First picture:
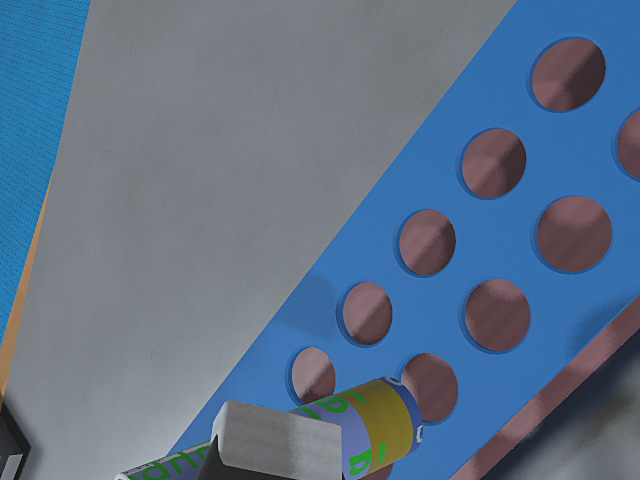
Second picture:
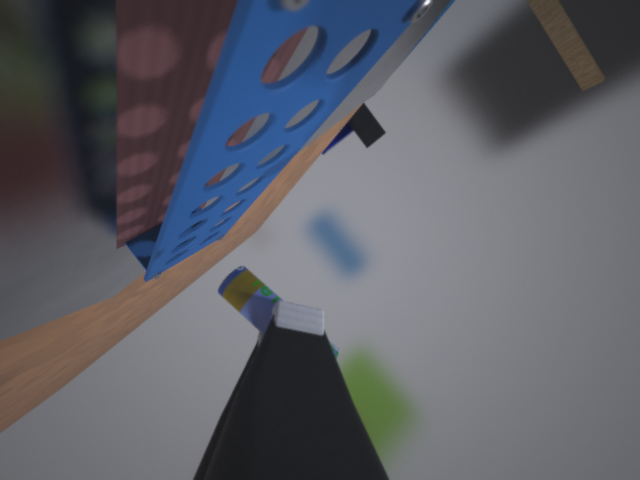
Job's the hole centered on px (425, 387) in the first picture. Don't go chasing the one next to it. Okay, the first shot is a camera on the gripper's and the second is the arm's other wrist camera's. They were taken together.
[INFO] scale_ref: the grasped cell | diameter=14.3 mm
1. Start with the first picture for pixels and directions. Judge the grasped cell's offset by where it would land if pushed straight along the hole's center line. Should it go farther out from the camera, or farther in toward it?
Farther out from the camera, 8.5 mm.
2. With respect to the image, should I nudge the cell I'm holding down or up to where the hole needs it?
up
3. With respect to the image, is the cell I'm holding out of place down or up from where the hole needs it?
down
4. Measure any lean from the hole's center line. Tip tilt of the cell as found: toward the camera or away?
As found, the tip is tilted 19° toward the camera.
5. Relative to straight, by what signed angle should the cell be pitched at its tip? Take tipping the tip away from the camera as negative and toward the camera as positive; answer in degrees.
-19°
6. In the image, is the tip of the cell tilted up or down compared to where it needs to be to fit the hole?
up
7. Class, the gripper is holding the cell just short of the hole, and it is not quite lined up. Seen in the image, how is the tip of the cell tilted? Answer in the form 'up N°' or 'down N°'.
up 7°
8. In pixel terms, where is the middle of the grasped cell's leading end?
(395, 414)
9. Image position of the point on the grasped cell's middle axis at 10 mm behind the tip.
(353, 432)
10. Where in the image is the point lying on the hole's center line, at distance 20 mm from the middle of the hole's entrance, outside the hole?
(377, 397)
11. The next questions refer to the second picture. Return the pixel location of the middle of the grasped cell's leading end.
(231, 279)
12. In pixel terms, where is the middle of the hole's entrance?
(207, 207)
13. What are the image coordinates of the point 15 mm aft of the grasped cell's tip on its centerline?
(258, 303)
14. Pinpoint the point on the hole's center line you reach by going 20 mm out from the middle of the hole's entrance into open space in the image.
(237, 248)
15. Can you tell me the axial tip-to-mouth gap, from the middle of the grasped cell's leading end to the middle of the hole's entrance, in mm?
28.5 mm
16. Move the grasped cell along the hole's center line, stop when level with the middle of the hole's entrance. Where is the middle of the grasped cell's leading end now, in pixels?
(187, 221)
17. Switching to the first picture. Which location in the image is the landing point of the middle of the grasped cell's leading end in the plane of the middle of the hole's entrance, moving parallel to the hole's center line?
(463, 397)
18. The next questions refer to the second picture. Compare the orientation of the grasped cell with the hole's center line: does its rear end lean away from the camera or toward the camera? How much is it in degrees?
Toward, 17°
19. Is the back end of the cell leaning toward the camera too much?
Yes
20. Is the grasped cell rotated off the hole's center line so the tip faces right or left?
Left
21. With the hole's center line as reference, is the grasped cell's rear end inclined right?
Yes
